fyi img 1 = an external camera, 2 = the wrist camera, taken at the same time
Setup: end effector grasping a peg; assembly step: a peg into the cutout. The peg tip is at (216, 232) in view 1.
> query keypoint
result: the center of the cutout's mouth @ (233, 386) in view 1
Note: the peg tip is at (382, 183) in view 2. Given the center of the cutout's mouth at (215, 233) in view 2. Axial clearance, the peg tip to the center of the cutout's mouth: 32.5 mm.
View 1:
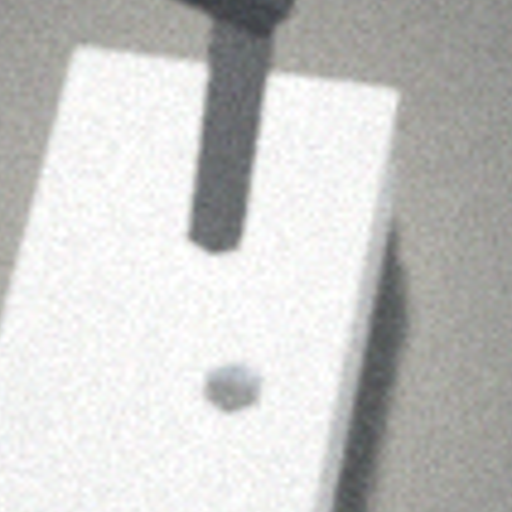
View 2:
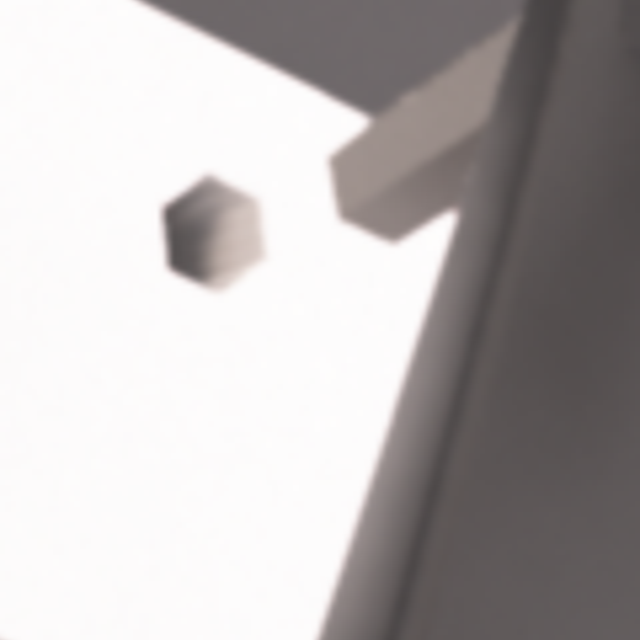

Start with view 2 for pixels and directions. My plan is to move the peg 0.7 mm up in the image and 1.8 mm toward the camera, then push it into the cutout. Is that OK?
Not yet. That move goes the wrong way. Tilt the peg's back end 7 deg down in the image, pivoting on its tip. Move the peg 0.7 mm up in the image and 1.8 mm away from the camera. Then push it straight in.

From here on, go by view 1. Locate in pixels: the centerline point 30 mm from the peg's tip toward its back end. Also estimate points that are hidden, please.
(239, 70)

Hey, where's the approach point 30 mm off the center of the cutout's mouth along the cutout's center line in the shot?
(229, 251)

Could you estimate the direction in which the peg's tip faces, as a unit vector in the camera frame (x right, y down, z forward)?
[-0.08, 0.56, 0.83]

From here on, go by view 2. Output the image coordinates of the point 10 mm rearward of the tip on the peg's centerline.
(446, 141)

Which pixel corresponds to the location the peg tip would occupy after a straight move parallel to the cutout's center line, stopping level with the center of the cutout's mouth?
(197, 250)

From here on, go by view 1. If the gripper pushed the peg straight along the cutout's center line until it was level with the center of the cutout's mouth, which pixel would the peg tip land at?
(221, 379)

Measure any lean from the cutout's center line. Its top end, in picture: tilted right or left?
right

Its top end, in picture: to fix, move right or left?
left
